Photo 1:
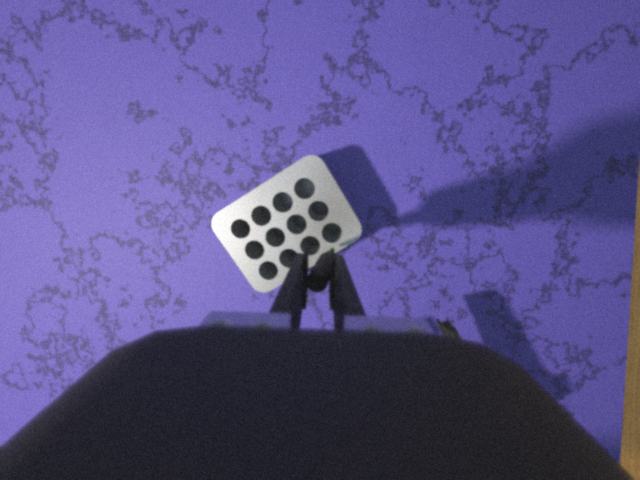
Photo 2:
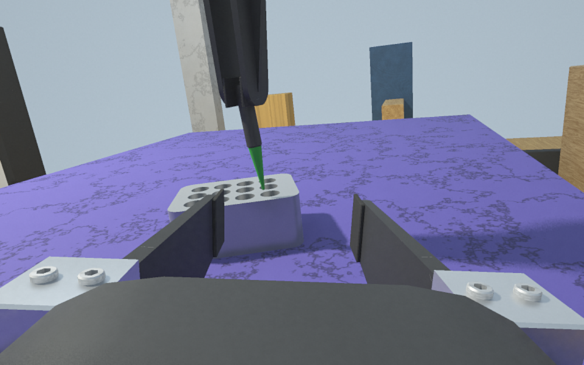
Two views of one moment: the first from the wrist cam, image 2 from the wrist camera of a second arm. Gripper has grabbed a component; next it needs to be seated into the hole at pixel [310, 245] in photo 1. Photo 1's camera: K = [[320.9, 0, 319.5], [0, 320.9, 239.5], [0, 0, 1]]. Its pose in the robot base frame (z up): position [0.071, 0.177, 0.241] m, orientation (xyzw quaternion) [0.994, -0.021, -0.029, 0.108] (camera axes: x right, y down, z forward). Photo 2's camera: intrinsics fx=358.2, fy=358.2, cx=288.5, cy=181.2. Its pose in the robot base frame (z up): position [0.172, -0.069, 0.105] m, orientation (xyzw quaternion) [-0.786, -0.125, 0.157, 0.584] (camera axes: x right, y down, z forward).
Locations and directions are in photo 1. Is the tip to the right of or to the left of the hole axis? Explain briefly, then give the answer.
Tip at [333, 248], hole at [310, 245]
Gap along the axis ≈ 5.7 mm
Pushed straight in, it lands at [333, 246]
Its miss has a component of 23.0 px to the right
Scale that way ≈ 1.5 px/mm
Offset = 23.0 / 1.5 = 15.3 mm
So: Right
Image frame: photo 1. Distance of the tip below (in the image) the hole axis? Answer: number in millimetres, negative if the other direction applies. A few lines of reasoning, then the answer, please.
Tip at [333, 248], hole at [310, 245]
Gap along the axis ≈ 5.7 mm
Pushed straight in, it lands at [333, 246]
Its miss has a component of 0.4 px toward the bottom of the picture
Scale that way ≈ 1.46 px/mm
Offset = 0.4 / 1.46 = 0.3 mm
So: 0.3
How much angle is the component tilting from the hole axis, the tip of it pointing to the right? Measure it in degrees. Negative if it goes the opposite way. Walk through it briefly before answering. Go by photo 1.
Tip at [333, 248]
50 mm back along its center line: [321, 271]
If it were straight, that would be at [331, 272]
The difference has a component of 9.7 px to the left
At about 2.01 px/mm, that's 9.7 / 2.01 = 4.8 mm
Its back end leans asin(4.8 / 50) = 6° that way, so its tip points to the right
So: 6
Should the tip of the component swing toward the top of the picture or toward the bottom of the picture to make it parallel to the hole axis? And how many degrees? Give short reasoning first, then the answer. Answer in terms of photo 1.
Tip at [333, 248]
50 mm back along its center line: [321, 271]
If it were straight, that would be at [331, 272]
The difference has a component of 1.3 px toward the top of the picture
At about 1.92 px/mm, that's 1.3 / 1.92 = 0.7 mm
Its back end leans asin(0.7 / 50) = 1° that way, so its tip points toward the bottom of the picture
So: 1° up
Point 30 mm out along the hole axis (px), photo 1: [305, 257]
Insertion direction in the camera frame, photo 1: [0.05, -0.22, 0.98]
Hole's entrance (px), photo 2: [244, 196]
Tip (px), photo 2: [263, 189]
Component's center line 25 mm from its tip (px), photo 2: [255, 151]
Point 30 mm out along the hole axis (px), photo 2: [238, 152]
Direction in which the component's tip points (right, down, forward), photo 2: [0.18, 0.96, 0.21]
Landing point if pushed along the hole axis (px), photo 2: [264, 198]
